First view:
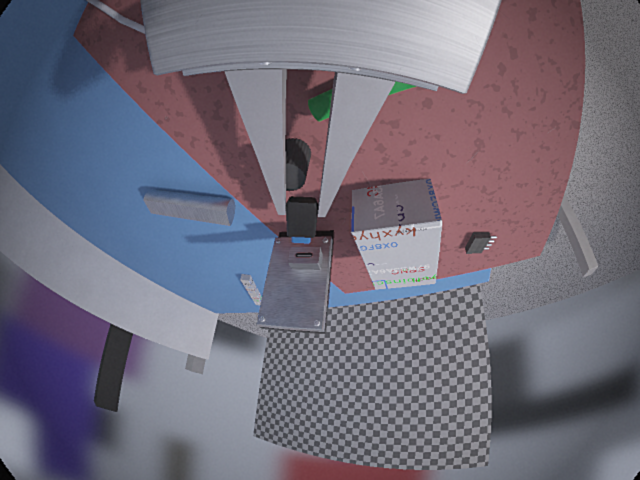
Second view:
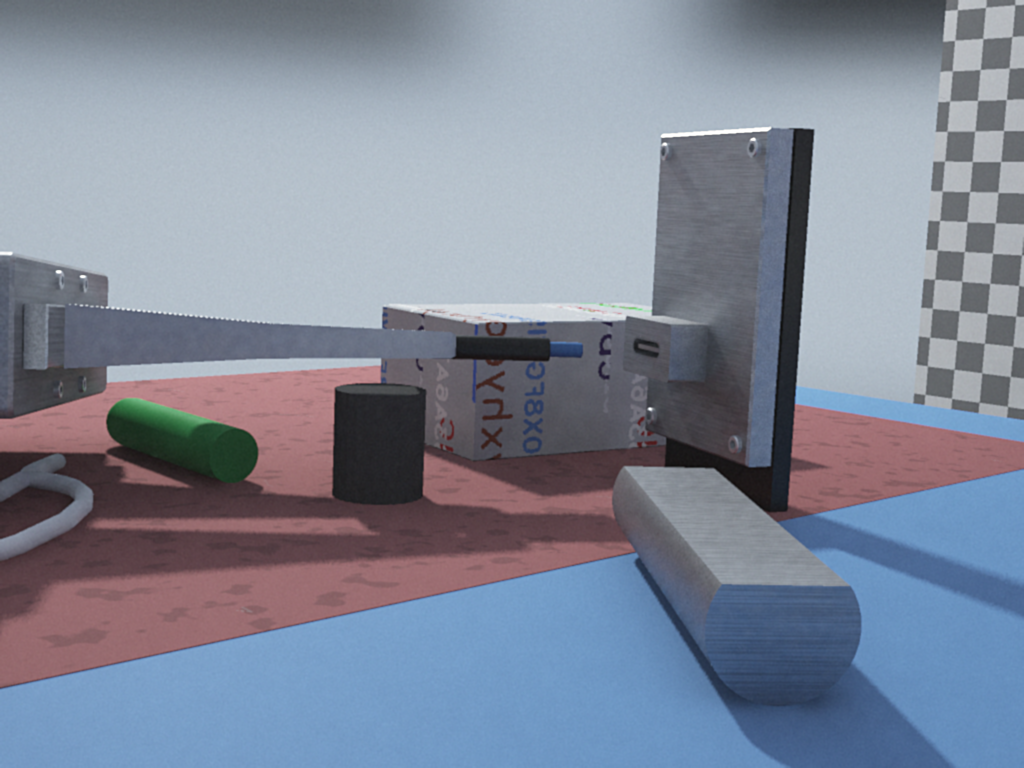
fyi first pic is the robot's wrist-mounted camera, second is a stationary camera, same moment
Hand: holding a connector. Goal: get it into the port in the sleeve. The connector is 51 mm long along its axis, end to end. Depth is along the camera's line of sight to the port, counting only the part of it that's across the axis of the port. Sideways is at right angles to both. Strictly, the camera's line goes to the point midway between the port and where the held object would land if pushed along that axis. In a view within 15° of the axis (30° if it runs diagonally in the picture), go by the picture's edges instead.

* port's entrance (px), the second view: (646, 348)
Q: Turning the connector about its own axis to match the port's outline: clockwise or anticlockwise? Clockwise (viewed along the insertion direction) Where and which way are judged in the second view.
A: clockwise
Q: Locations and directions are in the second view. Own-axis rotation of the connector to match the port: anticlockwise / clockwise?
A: clockwise
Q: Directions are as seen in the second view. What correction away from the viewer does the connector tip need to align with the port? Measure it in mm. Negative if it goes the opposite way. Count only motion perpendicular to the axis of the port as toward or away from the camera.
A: -2.6
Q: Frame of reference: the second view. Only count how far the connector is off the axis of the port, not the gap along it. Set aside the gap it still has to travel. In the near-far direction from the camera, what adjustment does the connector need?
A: Move it nearer the camera.
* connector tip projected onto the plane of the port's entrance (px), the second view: (642, 349)
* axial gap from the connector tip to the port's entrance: 21.6 mm
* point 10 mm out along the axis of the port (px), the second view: (616, 348)
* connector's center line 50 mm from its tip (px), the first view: (302, 200)
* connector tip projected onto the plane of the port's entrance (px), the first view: (306, 254)
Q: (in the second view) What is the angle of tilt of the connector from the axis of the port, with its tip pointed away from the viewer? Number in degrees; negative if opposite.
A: -15
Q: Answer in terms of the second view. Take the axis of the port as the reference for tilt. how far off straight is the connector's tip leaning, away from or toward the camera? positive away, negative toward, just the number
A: -15°
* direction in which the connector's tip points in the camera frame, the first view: [-0.10, 0.55, 0.83]
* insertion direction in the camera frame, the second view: [0.92, -0.01, 0.39]
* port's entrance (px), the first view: (303, 254)
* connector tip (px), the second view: (578, 350)
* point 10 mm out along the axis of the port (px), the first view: (301, 249)
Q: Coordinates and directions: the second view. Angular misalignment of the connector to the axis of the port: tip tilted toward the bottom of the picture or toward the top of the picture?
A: down
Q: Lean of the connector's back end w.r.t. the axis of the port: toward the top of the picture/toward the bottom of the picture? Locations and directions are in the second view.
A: up
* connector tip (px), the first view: (300, 241)
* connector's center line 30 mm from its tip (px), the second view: (478, 347)
